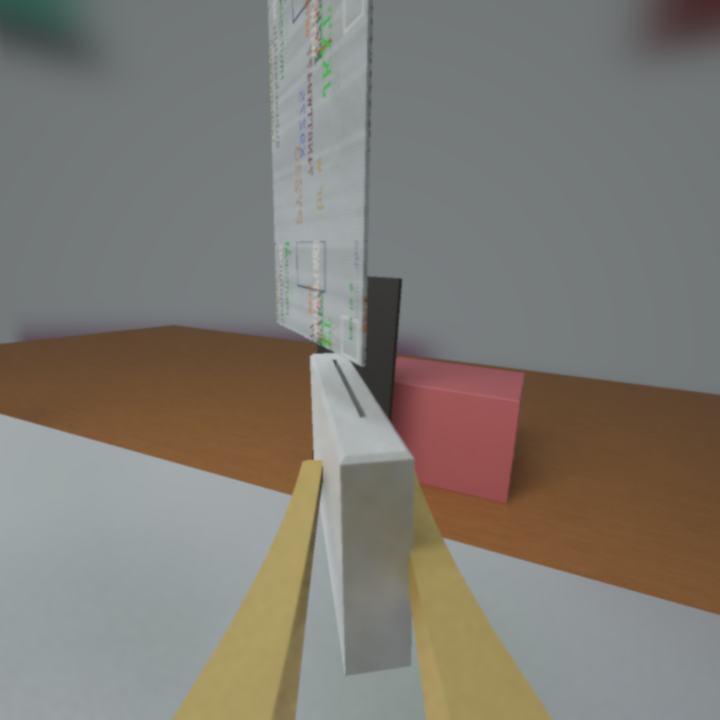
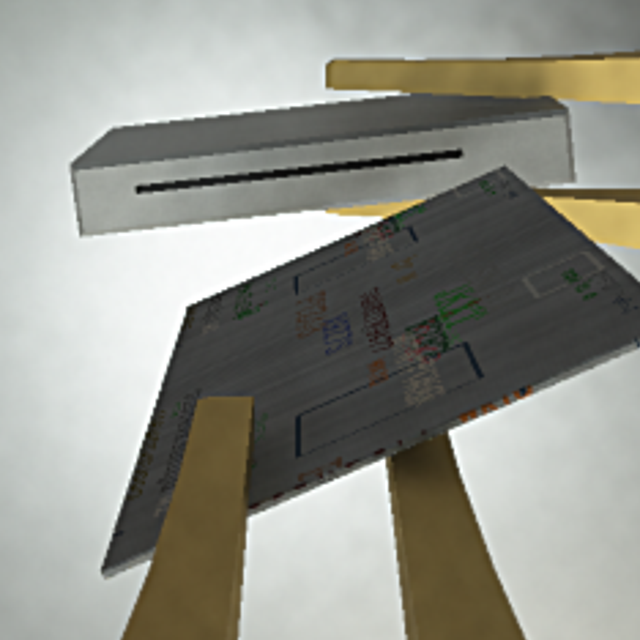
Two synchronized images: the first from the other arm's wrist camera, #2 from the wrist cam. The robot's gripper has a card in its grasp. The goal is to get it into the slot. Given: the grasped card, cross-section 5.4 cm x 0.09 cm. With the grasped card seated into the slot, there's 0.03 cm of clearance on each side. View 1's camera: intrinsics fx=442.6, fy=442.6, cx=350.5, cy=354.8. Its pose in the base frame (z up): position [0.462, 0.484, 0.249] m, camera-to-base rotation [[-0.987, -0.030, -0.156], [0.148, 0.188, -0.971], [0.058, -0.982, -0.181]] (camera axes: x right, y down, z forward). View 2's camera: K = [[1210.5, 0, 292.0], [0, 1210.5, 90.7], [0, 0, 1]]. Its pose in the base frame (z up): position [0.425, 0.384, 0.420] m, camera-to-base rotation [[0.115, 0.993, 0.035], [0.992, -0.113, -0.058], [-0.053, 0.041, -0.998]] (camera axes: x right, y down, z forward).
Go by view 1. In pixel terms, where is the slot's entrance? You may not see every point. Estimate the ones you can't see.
(345, 381)

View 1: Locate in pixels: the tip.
(311, 339)

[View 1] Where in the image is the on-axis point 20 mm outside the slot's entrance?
(344, 306)

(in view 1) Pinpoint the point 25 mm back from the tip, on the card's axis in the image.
(310, 231)

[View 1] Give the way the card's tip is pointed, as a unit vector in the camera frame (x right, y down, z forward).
[-0.01, 0.97, 0.23]

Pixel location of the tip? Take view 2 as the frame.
(346, 238)

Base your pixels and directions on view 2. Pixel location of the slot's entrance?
(298, 171)

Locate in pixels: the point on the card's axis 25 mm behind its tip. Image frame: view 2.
(354, 277)

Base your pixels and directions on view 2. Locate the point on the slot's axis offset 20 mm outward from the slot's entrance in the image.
(296, 196)

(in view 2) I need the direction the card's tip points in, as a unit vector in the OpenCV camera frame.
[0.00, -0.09, 1.00]

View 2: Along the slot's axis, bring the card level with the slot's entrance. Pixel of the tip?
(344, 219)

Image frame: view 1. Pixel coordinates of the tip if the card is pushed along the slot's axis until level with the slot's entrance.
(313, 391)

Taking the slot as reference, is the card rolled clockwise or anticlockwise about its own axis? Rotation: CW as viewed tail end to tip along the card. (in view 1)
Anticlockwise

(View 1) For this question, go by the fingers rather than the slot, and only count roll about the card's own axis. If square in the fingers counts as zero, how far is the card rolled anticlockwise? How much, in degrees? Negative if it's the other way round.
23

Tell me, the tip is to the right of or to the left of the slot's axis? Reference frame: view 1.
Left

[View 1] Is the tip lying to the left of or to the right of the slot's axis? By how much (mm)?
8.2 mm left

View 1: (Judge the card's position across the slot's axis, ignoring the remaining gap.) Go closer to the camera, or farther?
Farther.

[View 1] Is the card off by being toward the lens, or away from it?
Toward the lens, 7.5 mm.

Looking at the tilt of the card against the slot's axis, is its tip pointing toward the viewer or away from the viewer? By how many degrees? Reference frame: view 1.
1° away

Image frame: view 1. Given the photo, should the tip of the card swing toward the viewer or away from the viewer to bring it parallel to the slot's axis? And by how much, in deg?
1° toward

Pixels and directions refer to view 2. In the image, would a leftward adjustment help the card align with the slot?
Yes
